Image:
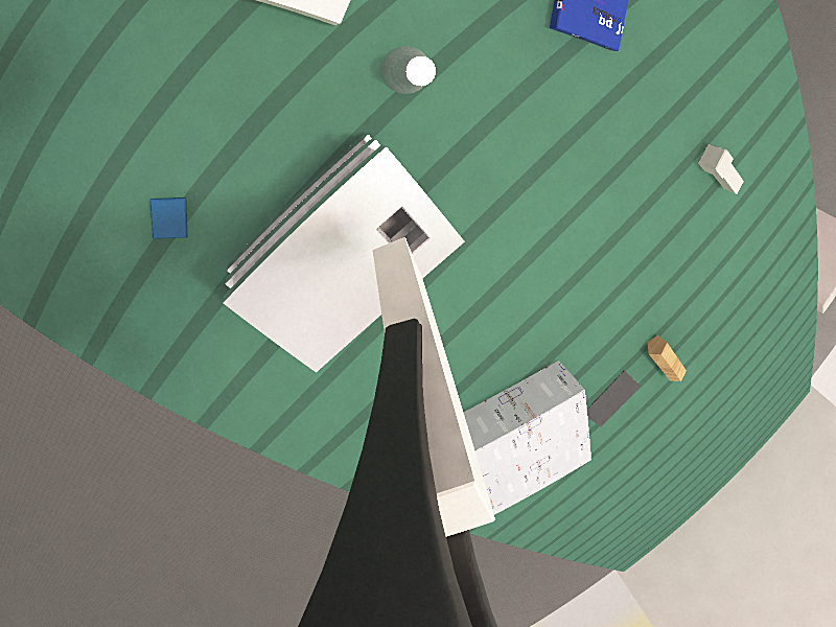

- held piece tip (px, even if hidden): (397, 263)
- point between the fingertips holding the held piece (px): (417, 354)
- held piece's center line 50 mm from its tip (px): (420, 359)
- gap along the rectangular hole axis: 36.3 mm
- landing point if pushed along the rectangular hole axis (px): (373, 227)
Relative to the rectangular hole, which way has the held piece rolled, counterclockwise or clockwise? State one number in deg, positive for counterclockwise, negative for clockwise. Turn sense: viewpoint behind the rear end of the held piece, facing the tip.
-17
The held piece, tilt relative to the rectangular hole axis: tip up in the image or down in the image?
up
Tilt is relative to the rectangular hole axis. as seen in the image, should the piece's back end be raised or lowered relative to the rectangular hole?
it should be raised.
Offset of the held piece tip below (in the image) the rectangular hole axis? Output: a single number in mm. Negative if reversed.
-4.7
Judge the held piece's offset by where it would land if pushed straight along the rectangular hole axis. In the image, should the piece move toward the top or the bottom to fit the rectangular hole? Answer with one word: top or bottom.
bottom
